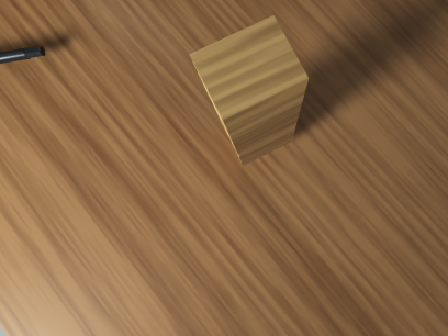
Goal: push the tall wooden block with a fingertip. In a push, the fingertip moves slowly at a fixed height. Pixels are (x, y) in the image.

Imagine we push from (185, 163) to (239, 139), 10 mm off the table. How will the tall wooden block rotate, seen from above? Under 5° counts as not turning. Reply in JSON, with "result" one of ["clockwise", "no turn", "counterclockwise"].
{"result": "no turn"}
